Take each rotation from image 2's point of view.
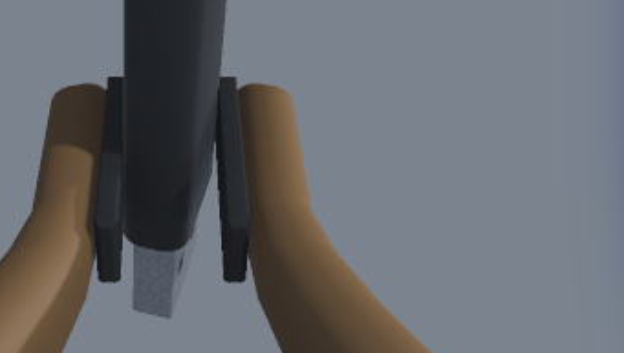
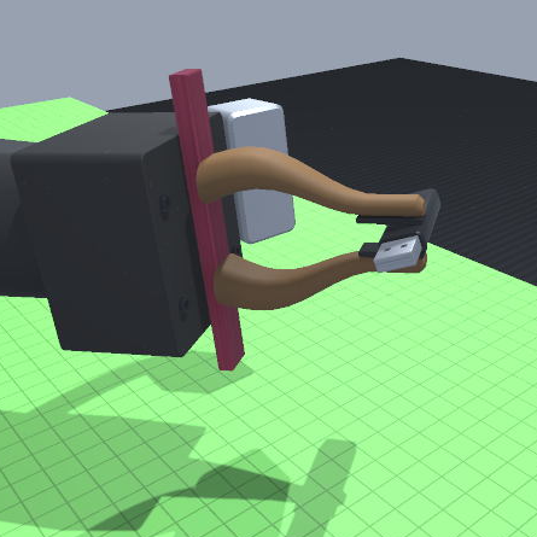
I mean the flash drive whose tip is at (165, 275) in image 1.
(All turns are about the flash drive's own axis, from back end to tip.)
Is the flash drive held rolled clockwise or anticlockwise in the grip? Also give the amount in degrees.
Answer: 15° anticlockwise

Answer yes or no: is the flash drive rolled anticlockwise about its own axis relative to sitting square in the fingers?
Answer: yes

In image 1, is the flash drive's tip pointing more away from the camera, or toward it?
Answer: away
